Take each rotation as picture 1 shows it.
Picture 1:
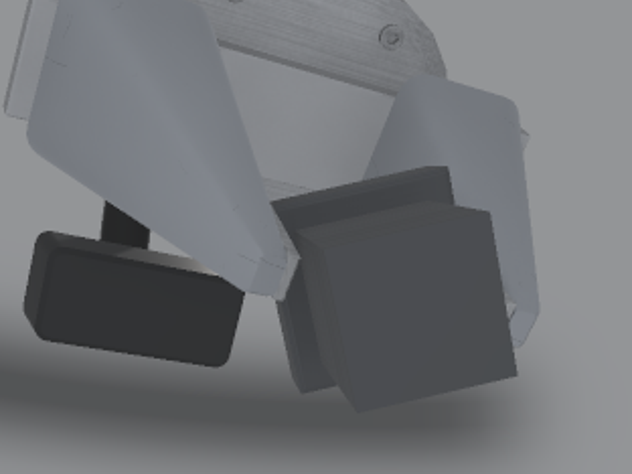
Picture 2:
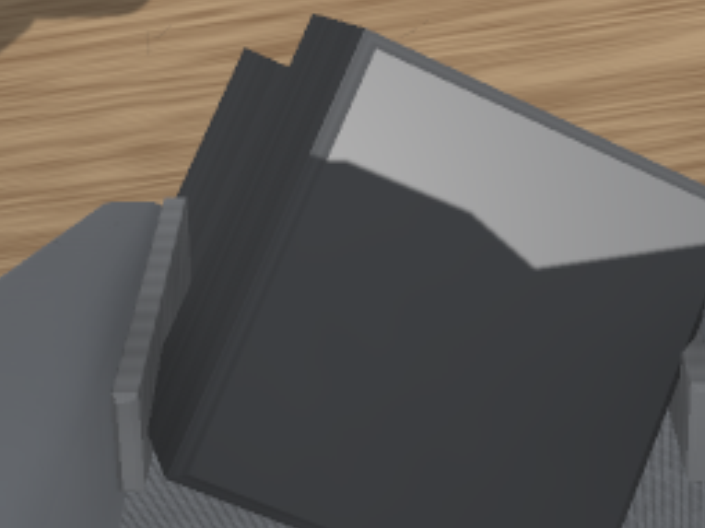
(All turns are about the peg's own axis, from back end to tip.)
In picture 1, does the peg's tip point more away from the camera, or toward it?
toward
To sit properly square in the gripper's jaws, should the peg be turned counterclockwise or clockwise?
clockwise
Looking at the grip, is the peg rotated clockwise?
no
